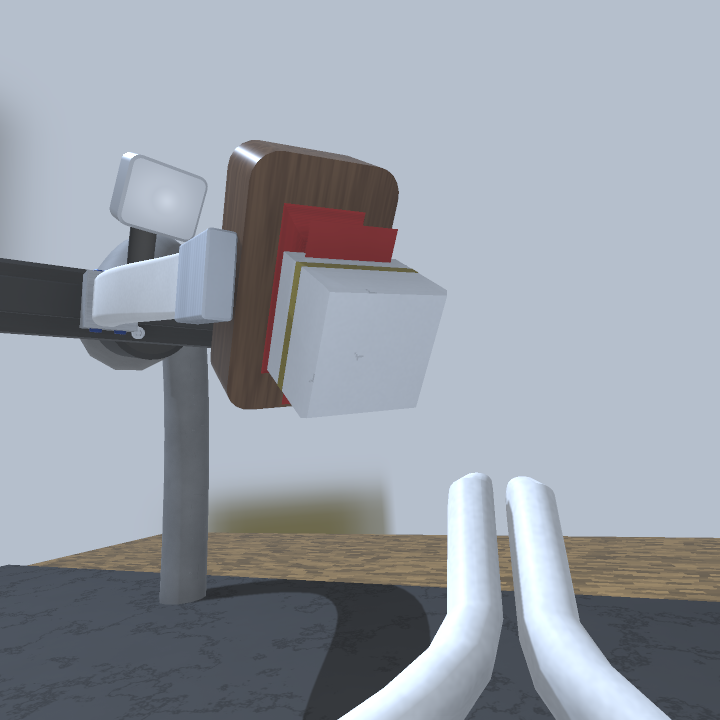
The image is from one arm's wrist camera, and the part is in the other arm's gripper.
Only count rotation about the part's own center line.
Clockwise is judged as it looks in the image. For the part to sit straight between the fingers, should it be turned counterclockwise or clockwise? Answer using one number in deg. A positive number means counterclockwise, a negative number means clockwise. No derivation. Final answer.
-6
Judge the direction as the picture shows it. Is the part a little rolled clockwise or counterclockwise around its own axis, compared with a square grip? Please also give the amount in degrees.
6° counterclockwise
